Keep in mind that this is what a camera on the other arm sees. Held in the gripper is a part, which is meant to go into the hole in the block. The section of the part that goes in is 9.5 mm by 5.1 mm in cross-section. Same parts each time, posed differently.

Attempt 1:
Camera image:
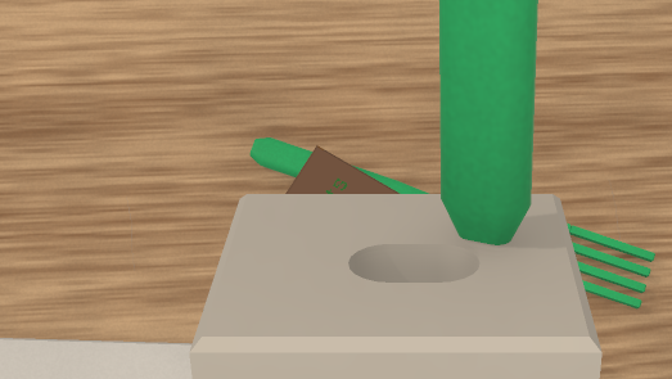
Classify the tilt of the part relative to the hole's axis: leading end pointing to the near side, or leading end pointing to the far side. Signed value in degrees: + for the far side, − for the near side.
0
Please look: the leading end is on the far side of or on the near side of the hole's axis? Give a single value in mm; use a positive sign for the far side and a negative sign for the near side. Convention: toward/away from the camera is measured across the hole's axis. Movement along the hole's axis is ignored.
5.8
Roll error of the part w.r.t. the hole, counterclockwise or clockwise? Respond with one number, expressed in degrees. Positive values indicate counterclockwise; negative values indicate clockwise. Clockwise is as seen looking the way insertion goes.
-28
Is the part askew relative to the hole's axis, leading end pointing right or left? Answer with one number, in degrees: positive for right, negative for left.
1
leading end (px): (484, 236)
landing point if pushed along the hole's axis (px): (484, 238)

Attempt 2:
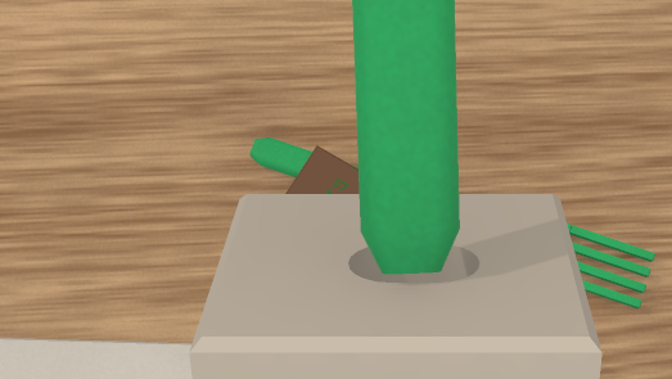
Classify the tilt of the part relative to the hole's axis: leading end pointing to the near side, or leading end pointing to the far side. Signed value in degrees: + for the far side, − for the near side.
-22
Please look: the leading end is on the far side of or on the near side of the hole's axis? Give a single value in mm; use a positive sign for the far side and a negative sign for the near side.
-3.5
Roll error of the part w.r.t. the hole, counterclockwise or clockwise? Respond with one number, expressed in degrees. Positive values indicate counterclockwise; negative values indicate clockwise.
8
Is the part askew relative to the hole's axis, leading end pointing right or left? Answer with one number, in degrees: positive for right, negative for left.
2
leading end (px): (411, 272)
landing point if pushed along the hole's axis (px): (411, 279)

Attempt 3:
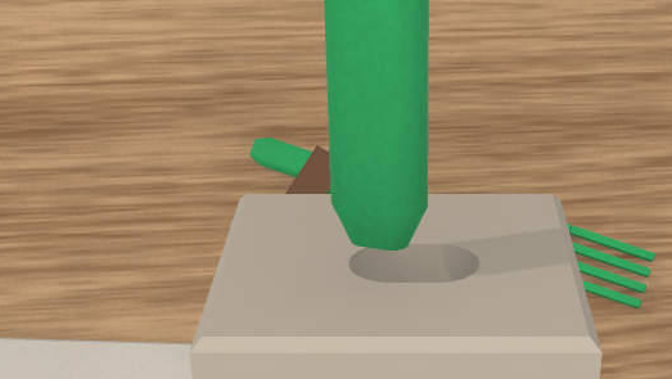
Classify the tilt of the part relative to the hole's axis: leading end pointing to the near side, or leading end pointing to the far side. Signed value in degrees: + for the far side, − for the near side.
-4
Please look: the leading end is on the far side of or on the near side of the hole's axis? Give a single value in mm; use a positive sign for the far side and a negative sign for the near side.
-1.5
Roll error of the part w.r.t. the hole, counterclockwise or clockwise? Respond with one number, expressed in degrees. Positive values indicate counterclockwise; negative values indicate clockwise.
-21
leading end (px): (379, 242)
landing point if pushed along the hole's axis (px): (380, 269)

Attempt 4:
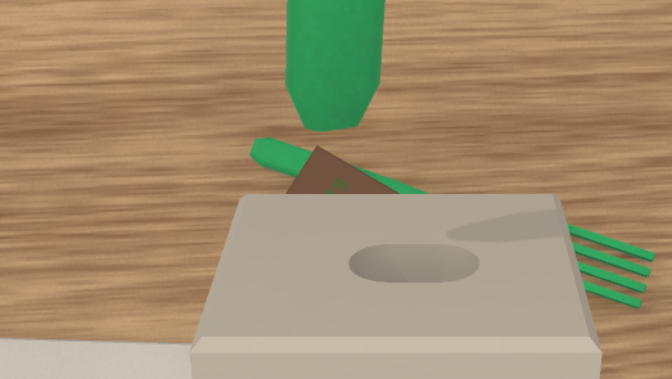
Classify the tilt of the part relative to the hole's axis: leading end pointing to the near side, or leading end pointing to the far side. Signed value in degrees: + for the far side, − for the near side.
0
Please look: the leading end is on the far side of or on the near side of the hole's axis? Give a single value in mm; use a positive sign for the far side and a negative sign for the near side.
4.2
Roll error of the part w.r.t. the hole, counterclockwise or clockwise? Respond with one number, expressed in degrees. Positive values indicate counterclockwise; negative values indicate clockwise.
34
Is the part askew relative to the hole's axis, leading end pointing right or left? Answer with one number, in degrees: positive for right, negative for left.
-4
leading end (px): (331, 124)
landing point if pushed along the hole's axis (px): (336, 245)

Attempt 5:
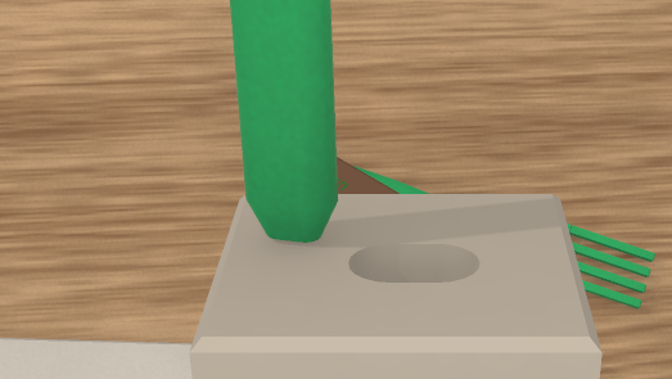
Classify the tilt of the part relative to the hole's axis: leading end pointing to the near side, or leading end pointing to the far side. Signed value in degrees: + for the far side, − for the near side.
0
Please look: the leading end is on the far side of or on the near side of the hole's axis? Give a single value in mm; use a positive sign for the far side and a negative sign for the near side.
6.0
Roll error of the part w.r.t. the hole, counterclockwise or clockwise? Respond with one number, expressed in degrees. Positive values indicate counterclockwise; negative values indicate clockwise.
-14
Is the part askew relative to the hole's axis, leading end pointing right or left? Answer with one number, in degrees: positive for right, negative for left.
0
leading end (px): (294, 234)
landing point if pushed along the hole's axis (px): (294, 239)

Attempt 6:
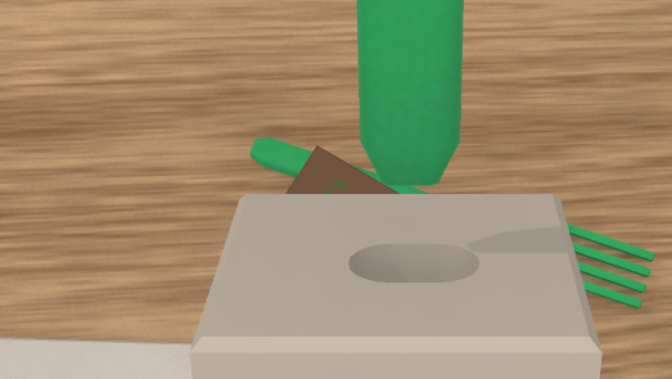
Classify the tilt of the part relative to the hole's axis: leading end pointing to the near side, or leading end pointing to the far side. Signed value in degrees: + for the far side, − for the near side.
0
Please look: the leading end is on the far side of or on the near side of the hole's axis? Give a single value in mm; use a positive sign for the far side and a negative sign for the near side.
1.6
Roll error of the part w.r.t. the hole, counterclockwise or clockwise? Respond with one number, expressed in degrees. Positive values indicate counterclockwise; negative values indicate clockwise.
0
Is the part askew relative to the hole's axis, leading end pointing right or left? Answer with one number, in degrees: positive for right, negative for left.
0
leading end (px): (410, 179)
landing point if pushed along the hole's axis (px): (410, 255)

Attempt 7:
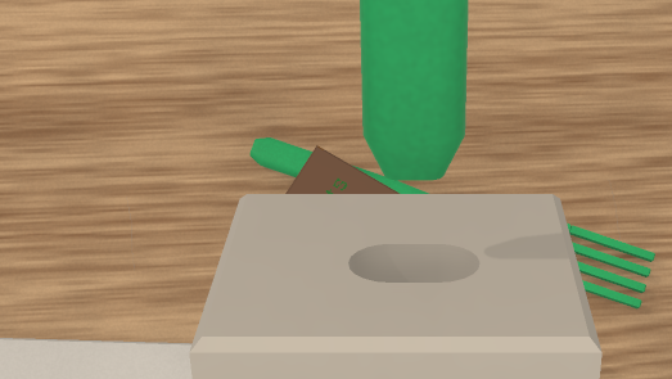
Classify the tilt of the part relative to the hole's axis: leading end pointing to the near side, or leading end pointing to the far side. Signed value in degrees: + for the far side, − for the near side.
0
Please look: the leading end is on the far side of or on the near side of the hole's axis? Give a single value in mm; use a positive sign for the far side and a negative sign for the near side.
0.0
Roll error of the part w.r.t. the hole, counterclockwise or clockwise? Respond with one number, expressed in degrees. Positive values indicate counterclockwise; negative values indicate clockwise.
0
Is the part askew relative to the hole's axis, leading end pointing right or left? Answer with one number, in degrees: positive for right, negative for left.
0
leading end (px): (414, 174)
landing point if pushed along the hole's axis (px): (414, 262)

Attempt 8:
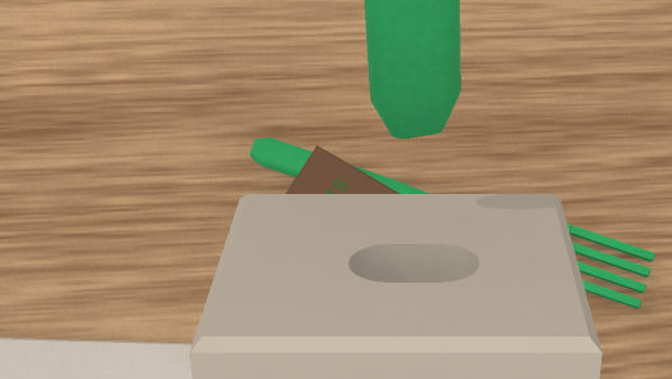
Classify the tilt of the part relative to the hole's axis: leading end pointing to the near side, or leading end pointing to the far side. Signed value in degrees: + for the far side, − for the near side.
5
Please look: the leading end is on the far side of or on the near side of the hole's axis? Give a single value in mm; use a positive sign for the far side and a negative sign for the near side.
12.9
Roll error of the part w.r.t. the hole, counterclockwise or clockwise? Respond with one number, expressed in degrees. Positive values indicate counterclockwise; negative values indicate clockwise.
17
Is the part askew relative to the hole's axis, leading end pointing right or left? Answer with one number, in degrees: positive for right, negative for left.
2
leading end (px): (417, 130)
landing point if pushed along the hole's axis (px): (417, 209)
